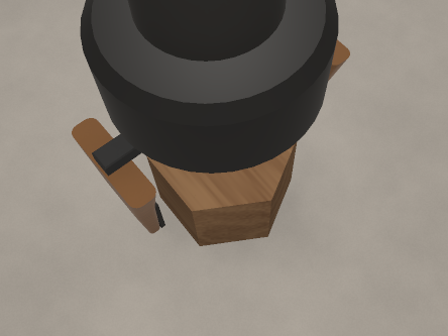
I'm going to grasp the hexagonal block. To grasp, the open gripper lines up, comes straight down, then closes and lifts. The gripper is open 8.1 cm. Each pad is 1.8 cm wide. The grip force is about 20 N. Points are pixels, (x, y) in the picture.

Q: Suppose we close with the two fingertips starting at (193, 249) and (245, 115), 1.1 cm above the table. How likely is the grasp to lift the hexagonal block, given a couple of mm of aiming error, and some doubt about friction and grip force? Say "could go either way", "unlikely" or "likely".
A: likely
